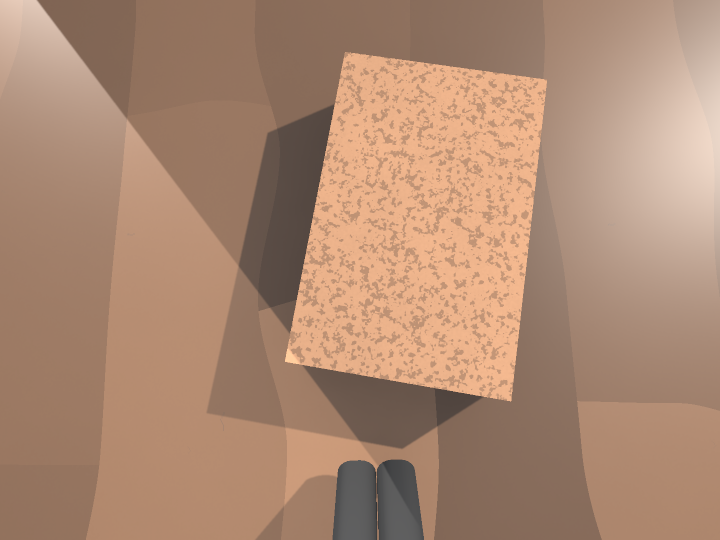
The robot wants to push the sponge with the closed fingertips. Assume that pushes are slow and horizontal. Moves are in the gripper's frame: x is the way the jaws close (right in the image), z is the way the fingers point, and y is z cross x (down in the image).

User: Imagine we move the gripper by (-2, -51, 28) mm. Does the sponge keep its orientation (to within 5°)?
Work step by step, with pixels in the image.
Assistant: The push goes from (376, 468) to (365, 277).
In the image, it goes mostly up.
The center of mass is at (417, 226). Projected to the push's height, it's at (416, 230).
The push's line passes left of the center of mass.
Pushing up, left of the center of mass, turns it clockwise.
Answer: No
